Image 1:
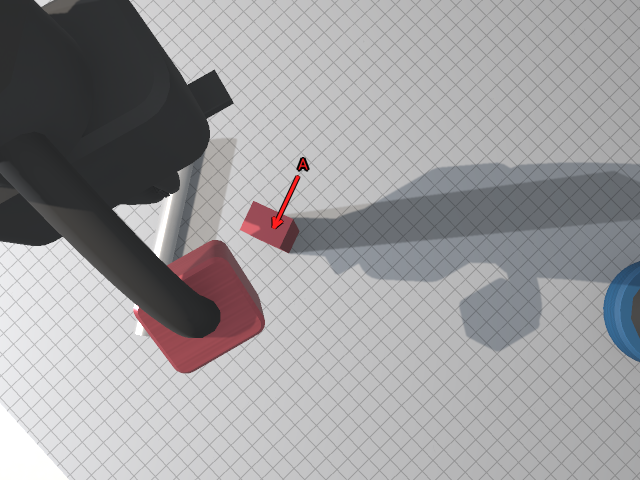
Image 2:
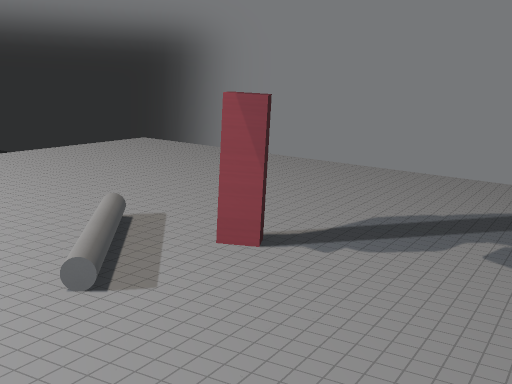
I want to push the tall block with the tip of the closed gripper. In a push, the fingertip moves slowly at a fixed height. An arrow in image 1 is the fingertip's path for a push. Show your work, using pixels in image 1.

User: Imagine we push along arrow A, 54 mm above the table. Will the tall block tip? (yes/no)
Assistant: Center of mass: (273, 230)
Path: (297, 177) to (274, 226)
The push is 54 mm up, and the edge of the base is 11 mm past the center of mass.
Tipping takes table friction over about 0.2, and most tables have more.
Answer: yes
